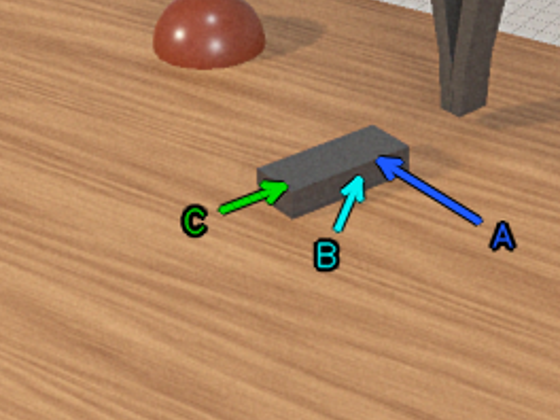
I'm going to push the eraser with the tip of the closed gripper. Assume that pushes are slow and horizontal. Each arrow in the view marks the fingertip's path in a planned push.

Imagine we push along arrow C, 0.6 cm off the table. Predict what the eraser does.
It slides along with almost no turn.

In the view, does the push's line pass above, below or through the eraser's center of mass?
Through it

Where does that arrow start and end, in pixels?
From (222, 209) to (282, 186)
